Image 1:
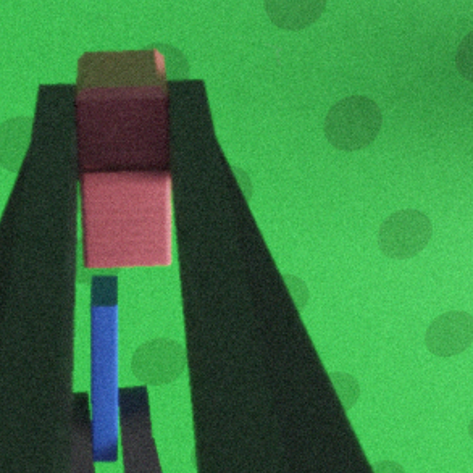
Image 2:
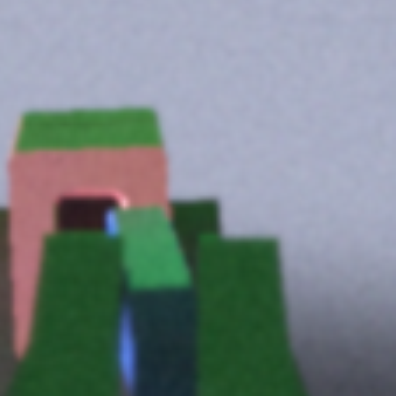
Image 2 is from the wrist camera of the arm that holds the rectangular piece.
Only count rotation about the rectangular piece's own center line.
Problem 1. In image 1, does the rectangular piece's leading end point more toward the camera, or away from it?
toward
